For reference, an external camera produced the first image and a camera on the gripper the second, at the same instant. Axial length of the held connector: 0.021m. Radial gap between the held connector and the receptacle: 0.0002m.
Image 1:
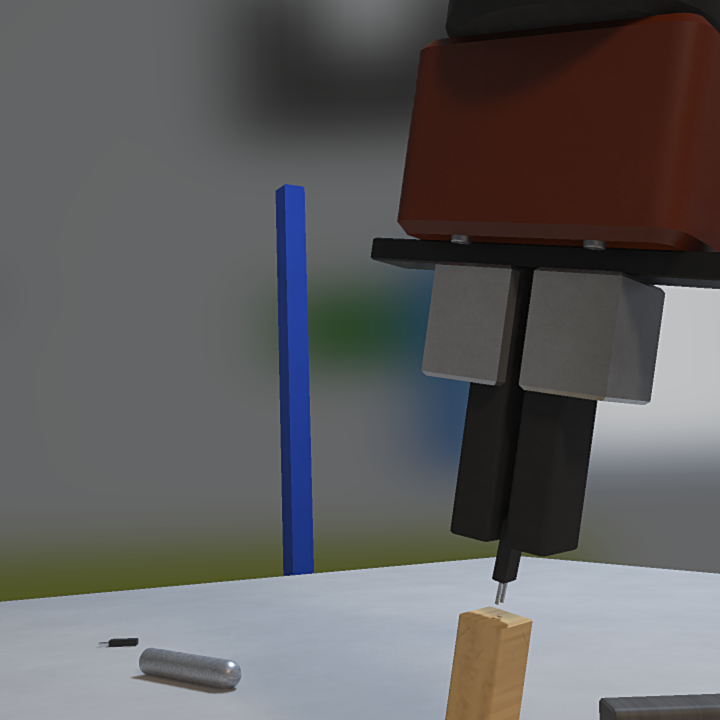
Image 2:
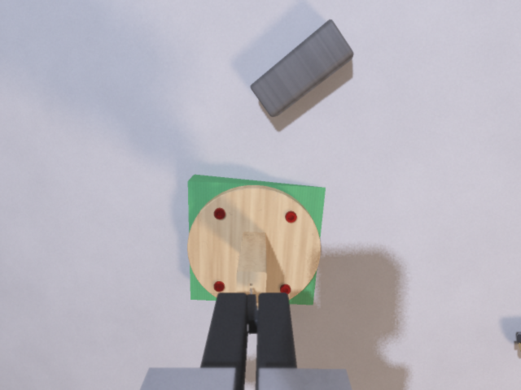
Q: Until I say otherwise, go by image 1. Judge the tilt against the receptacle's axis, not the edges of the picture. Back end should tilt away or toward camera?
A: away

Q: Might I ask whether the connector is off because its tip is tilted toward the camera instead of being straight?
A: No

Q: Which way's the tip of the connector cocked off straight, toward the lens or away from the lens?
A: Away

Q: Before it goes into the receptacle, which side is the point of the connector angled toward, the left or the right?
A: It's angled toward the left.

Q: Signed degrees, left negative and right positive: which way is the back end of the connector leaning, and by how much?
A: +3°

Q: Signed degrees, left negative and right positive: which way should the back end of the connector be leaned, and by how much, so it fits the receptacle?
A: -3°
